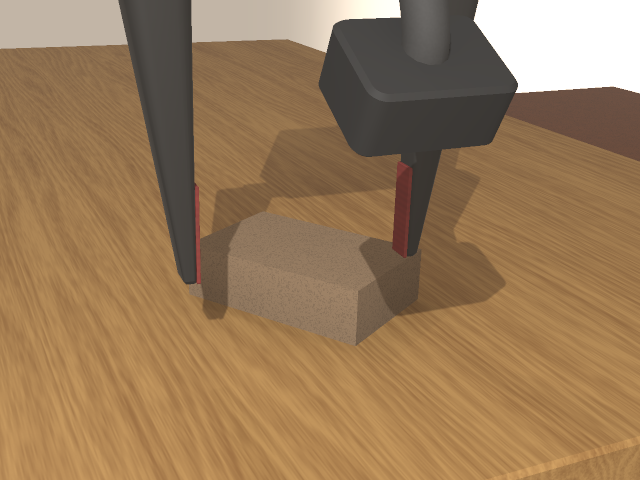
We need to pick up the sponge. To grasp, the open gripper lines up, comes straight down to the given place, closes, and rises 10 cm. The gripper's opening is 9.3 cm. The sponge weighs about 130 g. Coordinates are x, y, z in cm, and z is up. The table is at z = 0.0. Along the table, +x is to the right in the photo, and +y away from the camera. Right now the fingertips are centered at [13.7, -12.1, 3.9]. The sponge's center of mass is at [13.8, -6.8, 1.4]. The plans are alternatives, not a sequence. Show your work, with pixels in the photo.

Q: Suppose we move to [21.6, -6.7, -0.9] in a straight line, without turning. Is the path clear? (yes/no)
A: Path of the gripper's tip: [301, 265] to [454, 315]
Height above the table: 3.9 cm to -0.9 cm
After 5.9 cm, a finger hits the sponge at [297, 273].
Answer: no

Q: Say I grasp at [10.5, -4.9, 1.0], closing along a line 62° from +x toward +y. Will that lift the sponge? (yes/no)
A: Open fingertips: [188, 293] and [285, 236]
Their height above the table: 1.0 cm
Way in: clear.
The fingers overlap it by 1.7 cm from their tips.
Width at the pads: 6.3 cm
Once gripped, the pads press on it head-on.
Weight: about 130 g
Center of mass: [304, 271], 3.9 cm horizontally from the middle of where it's gripped
The pads can hold that.
Answer: yes

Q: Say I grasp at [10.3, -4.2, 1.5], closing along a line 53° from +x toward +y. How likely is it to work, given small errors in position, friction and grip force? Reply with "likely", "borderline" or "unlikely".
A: Open fingertips: [175, 274] and [294, 226]
Their height above the table: 1.5 cm
Way in: clear.
The fingers overlap it by 1.2 cm from their tips.
Width at the pads: 6.3 cm
Once gripped, the pads press on it head-on.
Weight: about 130 g
Center of mass: [304, 271], 4.5 cm horizontally from the middle of where it's gripped
The pads can hold that.
Answer: likely
